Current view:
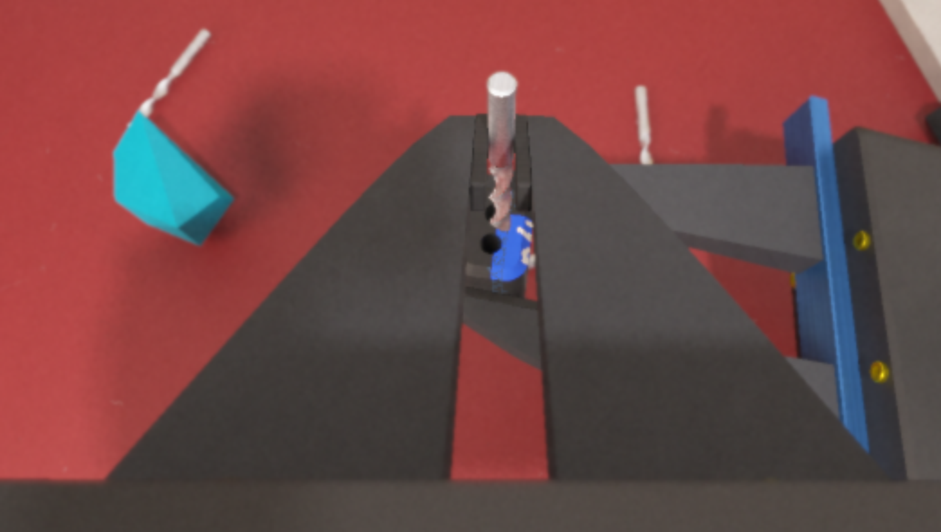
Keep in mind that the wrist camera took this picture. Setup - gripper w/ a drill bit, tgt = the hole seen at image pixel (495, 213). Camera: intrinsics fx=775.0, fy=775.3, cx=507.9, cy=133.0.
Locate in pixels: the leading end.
(500, 225)
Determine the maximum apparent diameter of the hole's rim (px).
22
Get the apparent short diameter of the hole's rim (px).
19
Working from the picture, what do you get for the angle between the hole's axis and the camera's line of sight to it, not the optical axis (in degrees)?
25.8
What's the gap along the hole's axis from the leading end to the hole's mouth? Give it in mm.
9 mm
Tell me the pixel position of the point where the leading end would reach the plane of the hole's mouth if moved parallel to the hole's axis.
(500, 242)
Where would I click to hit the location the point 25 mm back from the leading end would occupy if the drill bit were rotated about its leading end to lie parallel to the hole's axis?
(501, 170)
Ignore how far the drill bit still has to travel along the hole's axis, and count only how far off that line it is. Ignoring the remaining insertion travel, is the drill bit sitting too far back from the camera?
No.
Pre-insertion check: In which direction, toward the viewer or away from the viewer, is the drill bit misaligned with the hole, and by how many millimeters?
Toward the viewer, 7 mm
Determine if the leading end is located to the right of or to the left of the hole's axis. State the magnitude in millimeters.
1 mm right
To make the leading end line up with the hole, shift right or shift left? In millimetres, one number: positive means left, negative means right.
1
